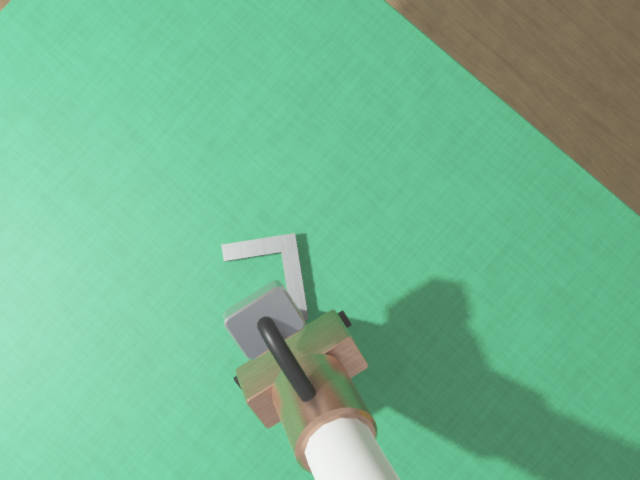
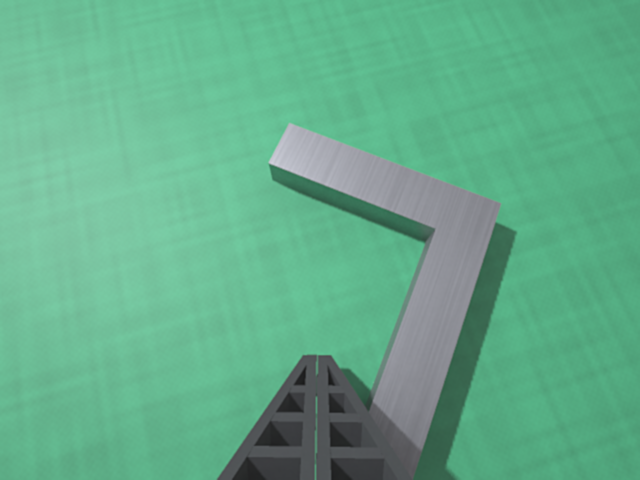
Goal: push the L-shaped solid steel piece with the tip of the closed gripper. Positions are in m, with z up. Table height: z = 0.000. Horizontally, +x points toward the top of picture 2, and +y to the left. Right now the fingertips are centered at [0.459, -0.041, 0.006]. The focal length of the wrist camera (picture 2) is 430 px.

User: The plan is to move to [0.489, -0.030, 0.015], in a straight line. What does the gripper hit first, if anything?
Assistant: Nothing

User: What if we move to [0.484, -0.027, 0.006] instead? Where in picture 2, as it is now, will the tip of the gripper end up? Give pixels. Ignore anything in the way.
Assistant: [272, 283]

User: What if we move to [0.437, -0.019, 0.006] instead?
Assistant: [239, 446]
